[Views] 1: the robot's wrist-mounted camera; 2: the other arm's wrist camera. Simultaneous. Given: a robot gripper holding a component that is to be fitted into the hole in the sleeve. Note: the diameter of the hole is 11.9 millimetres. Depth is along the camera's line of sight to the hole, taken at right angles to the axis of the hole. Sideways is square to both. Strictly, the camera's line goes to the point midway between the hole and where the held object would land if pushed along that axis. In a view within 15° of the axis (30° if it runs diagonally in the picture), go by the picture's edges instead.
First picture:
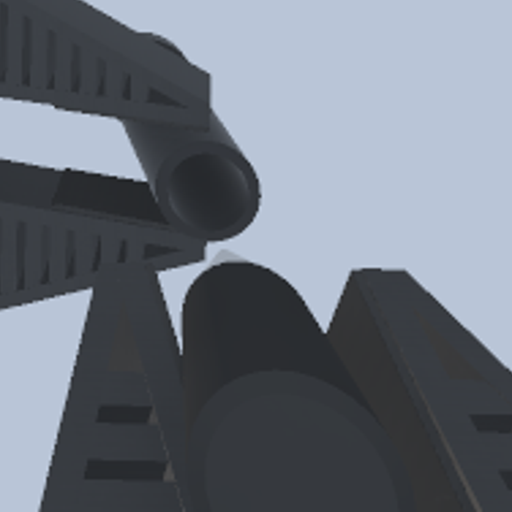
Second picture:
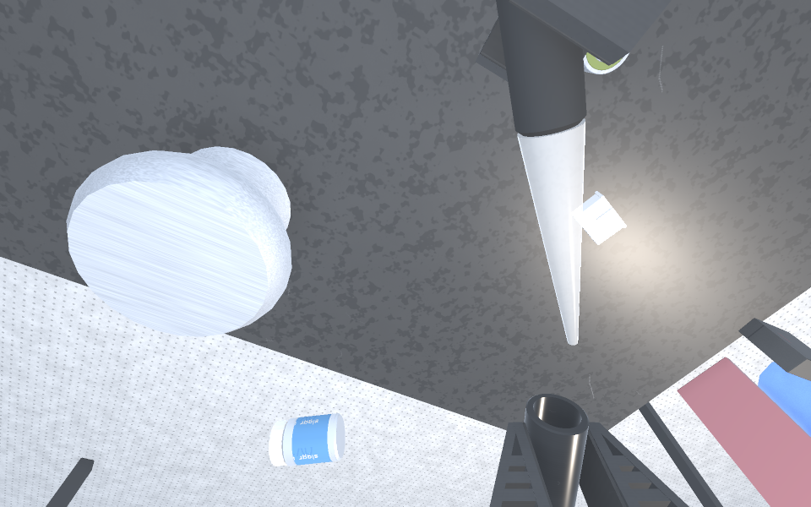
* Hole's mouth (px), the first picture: [208, 192]
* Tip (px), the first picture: [225, 258]
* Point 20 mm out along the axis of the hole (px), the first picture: [241, 251]
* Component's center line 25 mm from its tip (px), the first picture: [234, 286]
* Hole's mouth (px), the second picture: [556, 411]
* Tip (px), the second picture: [572, 341]
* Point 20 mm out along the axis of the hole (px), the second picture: [566, 344]
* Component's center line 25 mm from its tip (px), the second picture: [563, 253]
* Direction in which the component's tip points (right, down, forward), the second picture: [0.28, 0.85, 0.44]
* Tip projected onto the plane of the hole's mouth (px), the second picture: [561, 418]
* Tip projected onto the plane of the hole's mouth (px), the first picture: [190, 192]
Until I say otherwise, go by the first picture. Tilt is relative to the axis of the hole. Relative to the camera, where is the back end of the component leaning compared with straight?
Toward the camera
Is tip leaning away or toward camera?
away
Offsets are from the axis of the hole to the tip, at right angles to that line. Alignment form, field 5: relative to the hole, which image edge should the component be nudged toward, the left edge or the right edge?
Right edge
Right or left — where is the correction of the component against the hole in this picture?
Right
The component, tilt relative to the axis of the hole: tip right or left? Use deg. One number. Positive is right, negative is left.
+1
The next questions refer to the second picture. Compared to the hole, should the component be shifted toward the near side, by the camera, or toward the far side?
Toward the far side, 2.2 mm.
